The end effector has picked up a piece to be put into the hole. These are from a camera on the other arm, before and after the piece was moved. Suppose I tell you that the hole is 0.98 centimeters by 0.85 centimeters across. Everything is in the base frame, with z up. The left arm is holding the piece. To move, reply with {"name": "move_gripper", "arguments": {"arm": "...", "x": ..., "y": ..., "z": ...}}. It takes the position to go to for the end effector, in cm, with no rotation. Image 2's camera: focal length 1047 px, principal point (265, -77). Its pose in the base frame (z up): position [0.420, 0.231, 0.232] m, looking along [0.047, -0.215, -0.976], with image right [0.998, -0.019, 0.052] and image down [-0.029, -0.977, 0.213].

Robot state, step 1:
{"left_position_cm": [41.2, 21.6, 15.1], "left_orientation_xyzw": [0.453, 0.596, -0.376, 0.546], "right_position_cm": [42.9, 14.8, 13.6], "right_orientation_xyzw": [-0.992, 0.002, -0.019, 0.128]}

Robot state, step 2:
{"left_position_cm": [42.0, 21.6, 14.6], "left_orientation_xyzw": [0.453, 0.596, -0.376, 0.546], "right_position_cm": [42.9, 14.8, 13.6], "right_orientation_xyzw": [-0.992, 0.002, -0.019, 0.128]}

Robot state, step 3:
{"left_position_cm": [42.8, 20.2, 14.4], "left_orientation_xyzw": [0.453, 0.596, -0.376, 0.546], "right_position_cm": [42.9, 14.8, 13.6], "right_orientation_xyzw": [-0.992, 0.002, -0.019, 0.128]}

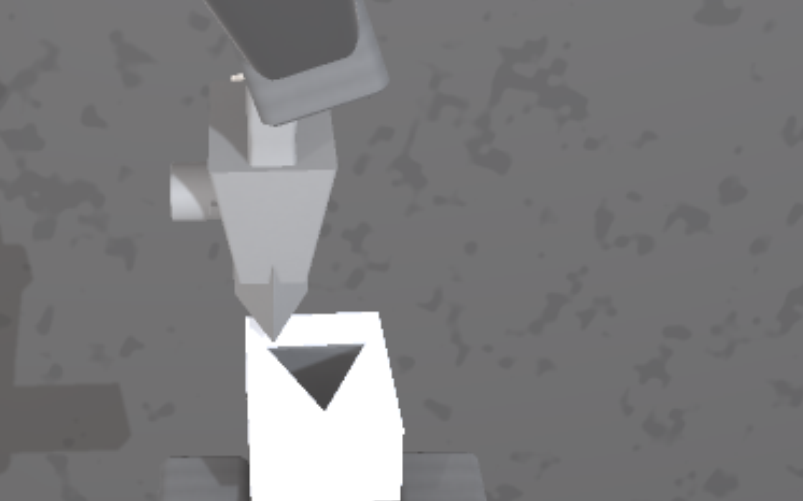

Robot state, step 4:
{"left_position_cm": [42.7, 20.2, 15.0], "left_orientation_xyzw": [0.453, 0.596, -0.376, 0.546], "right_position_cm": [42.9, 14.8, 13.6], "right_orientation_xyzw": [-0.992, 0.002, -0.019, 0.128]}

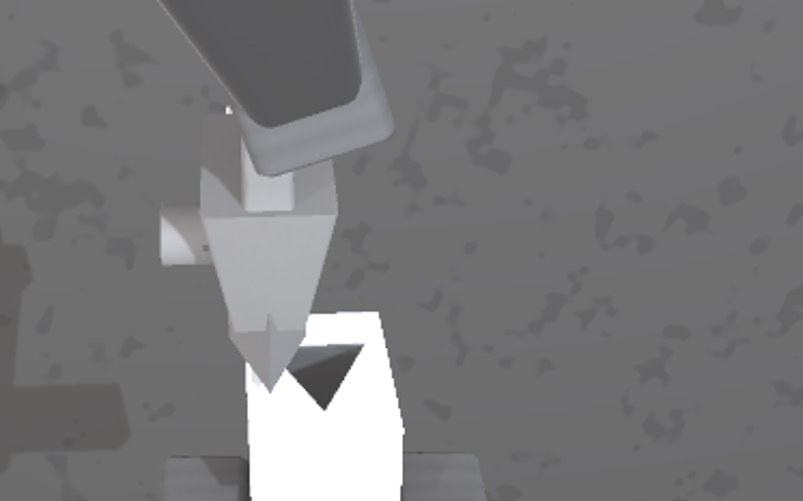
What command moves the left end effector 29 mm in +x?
{"name": "move_gripper", "arguments": {"arm": "left", "x": 45.6, "y": 20.2, "z": 15.0}}
